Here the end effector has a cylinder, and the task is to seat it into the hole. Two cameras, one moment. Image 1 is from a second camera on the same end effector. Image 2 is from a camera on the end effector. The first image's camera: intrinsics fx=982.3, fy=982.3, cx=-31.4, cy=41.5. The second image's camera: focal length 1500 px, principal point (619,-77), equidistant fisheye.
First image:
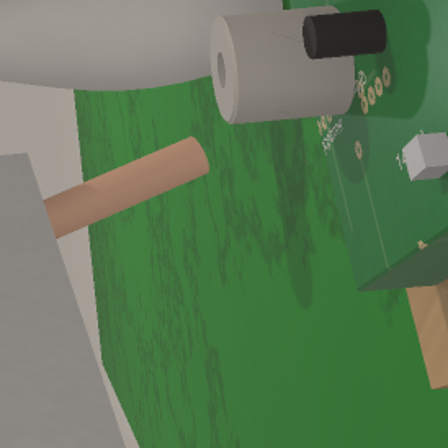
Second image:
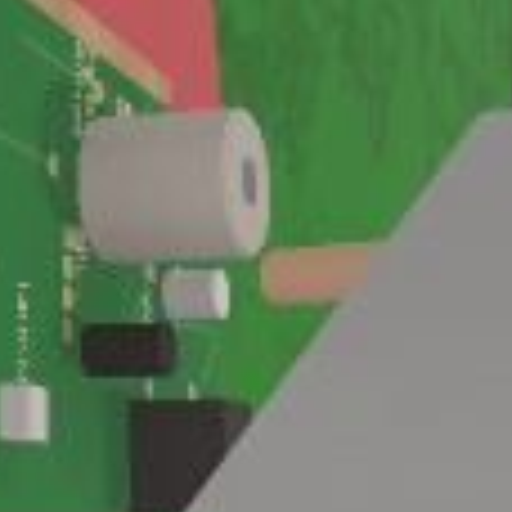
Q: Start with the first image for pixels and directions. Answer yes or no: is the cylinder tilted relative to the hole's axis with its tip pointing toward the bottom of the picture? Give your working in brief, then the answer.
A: Tip at (198,154)
10 mm back along its center line: (110,193)
If it were straight, that would be at (100,163)
The difference has a component of 29.4 px toward the bottom of the picture
At about 9.95 px/mm, that's 29.4 / 9.95 = 3.0 mm
Its back end leans asin(3.0 / 10) = 17° that way, so its tip points toward the top of the picture
Final answer: no

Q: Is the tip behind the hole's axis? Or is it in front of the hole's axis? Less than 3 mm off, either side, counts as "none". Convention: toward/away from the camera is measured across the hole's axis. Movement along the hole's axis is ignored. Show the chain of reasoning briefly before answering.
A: The first image: tip at (198,154), hole at (221,70)
The second image: tip at (276,277), hole at (249,182)
Let g be the gap along the axis, d the offset away from the first image's camera, and s the offset downward in the first image
s ≈ 8.9 mm
In the first image it looks 3.1 mm out along the axis: 0.98 g + 0.2 d - 0.01 s = 3.1
In the second image it looks 7.2 mm across the axis (down is positive): -0.83 d - 0.55 s = 7.2
Solving: g = 6.2 mm, d = -14.6 mm
Final answer: in front

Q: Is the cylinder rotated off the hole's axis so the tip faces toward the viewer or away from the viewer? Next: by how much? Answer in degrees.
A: away, 9°
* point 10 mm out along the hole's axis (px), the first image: (135,78)
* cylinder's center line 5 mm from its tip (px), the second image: (332,273)
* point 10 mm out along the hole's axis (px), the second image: (363,174)
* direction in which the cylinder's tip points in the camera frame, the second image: [-0.92, 0.18, 0.35]
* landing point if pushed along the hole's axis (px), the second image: (196,281)
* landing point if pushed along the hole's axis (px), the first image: (260,149)

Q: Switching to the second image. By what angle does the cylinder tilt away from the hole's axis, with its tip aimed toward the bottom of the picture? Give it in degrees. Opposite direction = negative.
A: 2

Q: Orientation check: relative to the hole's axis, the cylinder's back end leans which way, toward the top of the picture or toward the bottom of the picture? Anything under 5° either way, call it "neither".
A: neither

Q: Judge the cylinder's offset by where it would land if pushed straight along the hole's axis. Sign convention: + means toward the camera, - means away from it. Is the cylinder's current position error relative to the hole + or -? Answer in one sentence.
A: The error is +.

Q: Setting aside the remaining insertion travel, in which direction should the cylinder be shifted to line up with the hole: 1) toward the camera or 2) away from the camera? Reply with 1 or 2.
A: 2
